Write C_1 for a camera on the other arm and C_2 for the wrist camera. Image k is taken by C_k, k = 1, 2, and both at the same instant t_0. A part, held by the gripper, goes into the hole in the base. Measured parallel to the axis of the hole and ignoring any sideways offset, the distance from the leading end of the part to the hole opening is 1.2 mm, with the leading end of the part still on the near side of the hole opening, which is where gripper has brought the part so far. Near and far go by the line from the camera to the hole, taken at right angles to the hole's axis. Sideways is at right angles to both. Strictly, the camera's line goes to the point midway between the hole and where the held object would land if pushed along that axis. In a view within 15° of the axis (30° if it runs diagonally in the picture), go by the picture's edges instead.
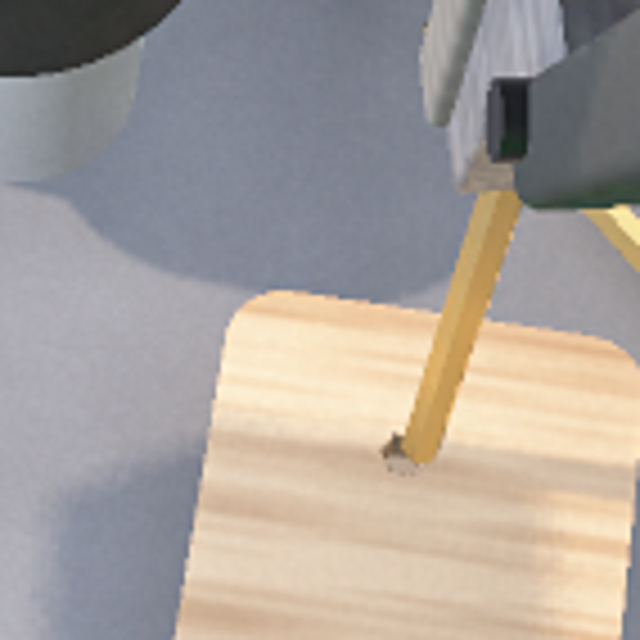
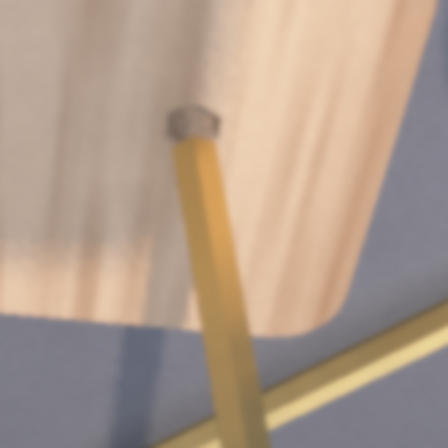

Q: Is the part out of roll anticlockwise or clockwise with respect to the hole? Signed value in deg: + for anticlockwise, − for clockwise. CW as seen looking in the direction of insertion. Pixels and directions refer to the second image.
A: 13
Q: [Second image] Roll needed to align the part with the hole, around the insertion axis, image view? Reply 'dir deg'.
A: cw 13
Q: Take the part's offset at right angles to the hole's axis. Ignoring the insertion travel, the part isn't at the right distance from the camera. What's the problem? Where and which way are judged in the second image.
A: It's too far from the camera.
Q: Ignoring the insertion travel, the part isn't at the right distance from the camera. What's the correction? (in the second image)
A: Bring it closer to the camera.
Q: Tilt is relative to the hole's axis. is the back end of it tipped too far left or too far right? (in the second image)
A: right
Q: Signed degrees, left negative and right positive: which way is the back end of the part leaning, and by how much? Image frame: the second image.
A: +5°
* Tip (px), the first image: (420, 448)
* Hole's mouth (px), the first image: (405, 453)
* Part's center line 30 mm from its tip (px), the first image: (480, 261)
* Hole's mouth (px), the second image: (193, 128)
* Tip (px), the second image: (194, 152)
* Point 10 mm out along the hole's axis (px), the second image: (199, 224)
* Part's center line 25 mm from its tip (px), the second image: (238, 407)
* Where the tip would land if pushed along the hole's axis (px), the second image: (194, 141)
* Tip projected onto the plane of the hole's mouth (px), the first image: (418, 453)
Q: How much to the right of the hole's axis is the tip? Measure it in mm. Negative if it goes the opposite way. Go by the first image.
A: 1
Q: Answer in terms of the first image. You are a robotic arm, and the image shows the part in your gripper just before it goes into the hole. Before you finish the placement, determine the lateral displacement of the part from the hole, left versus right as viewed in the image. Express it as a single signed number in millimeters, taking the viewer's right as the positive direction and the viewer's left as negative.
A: +1 mm
